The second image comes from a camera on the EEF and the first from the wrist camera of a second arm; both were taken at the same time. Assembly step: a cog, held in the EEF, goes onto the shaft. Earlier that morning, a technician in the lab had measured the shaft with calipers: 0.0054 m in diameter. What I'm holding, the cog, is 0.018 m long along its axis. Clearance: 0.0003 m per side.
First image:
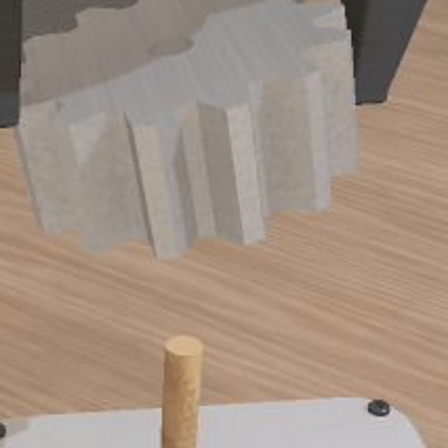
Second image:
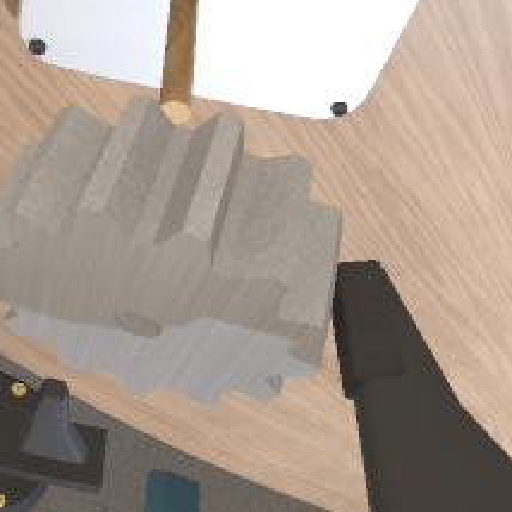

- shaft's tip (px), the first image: (184, 345)
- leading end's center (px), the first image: (191, 171)
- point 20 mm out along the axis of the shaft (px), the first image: (191, 219)
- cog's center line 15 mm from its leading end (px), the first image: (174, 66)
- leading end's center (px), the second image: (176, 217)
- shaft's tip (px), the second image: (174, 112)
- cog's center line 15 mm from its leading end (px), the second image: (144, 307)
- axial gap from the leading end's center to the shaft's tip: 25 mm
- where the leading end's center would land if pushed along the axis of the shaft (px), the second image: (185, 92)
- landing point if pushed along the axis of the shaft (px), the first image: (182, 327)
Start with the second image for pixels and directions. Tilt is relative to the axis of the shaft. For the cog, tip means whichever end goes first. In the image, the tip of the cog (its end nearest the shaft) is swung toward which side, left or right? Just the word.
right
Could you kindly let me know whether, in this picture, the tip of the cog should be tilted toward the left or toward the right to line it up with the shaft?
The tip should be tilted toward the left.
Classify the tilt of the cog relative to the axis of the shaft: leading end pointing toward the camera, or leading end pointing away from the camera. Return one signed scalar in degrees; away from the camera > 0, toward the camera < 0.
1.5
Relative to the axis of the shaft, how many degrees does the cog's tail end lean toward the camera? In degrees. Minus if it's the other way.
1.5
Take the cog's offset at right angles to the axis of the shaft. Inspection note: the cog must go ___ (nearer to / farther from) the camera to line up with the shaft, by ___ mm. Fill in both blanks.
Farther from, 5 mm
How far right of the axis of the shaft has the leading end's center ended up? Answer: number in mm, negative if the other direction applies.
1
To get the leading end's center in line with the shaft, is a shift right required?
no
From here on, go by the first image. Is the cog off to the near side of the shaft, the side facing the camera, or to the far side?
far
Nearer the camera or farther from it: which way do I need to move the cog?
Nearer the camera.
